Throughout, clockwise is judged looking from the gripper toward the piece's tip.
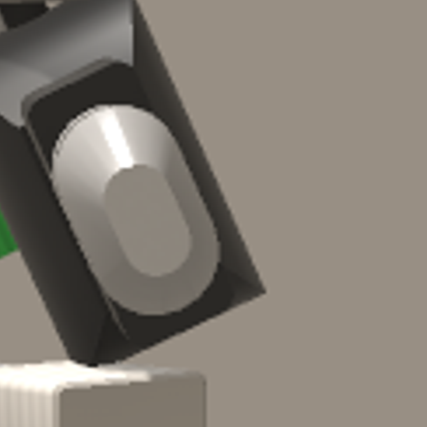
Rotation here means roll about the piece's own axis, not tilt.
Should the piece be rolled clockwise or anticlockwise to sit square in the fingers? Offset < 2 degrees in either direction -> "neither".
Anticlockwise
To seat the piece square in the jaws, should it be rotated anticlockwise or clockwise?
Anticlockwise
